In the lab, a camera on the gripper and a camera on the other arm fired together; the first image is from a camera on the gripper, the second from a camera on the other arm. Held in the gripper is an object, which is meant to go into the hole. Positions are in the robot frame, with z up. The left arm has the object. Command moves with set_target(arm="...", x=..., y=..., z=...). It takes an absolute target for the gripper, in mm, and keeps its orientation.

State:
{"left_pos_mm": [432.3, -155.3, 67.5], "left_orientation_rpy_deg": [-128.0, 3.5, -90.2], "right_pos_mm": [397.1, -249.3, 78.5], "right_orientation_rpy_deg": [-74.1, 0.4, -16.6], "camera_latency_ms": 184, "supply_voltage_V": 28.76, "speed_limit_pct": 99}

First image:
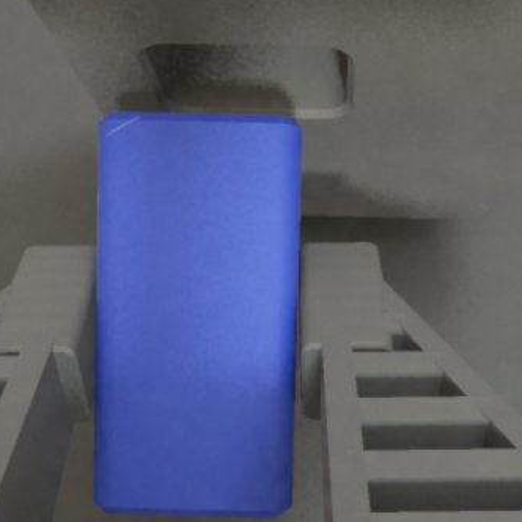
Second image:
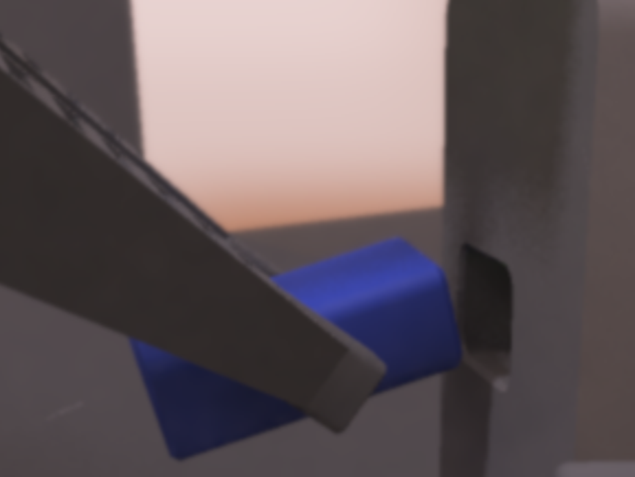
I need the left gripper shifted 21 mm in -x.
set_target(arm="left", x=411.3, y=-155.3, z=67.5)
